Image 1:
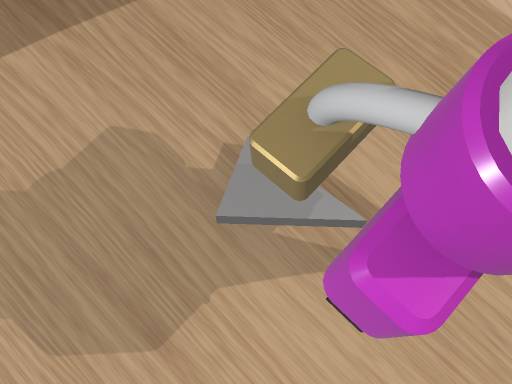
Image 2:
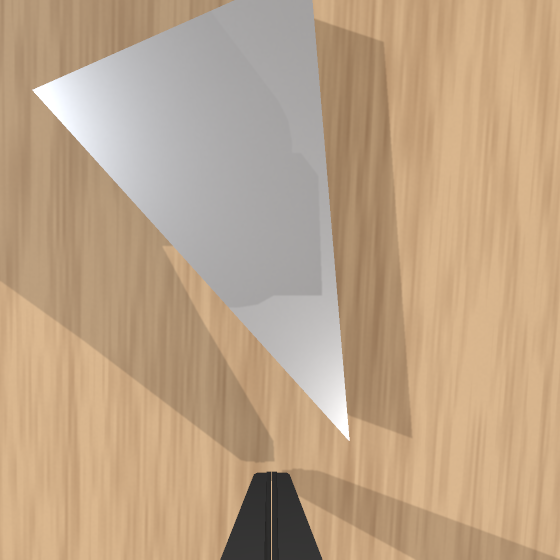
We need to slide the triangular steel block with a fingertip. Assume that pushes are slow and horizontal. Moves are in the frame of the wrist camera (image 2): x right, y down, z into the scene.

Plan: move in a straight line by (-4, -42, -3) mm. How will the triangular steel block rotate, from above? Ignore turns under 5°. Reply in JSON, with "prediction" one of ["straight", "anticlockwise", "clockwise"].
{"prediction": "anticlockwise"}
